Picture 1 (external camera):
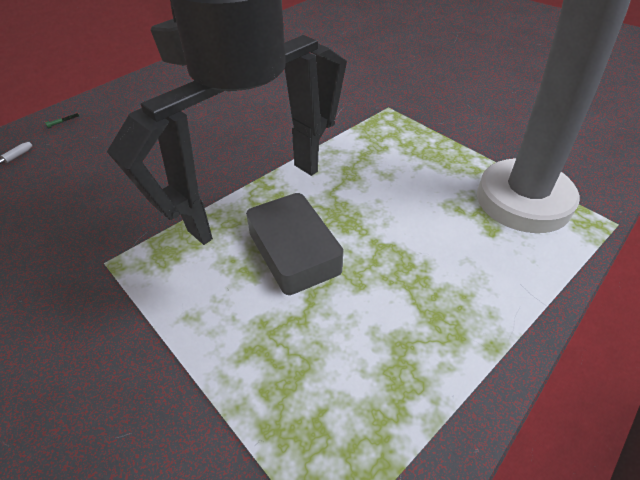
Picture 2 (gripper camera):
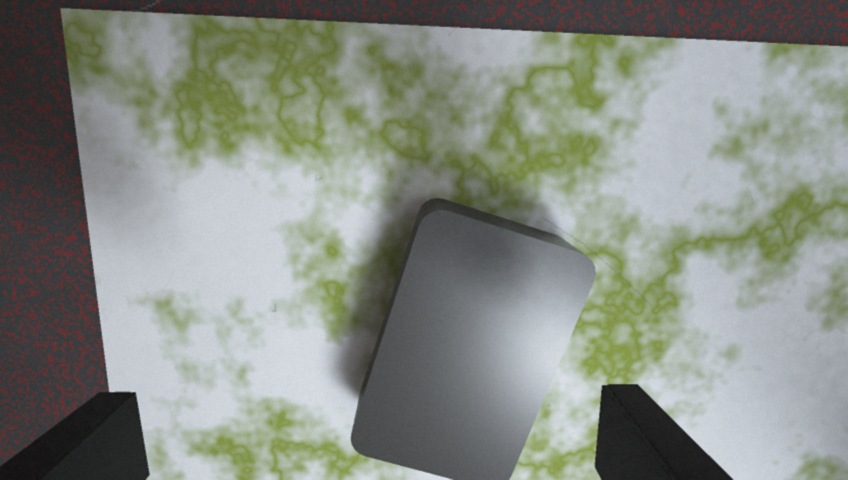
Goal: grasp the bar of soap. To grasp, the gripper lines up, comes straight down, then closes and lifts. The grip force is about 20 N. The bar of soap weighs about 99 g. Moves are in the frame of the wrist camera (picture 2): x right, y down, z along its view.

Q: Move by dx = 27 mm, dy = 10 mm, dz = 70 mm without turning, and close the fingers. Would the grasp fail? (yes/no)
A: no

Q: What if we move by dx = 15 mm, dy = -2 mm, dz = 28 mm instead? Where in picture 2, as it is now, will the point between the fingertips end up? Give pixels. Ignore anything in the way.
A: [438, 379]

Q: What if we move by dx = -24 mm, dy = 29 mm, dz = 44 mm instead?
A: [311, 464]

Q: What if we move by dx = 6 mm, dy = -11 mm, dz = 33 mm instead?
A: [408, 342]
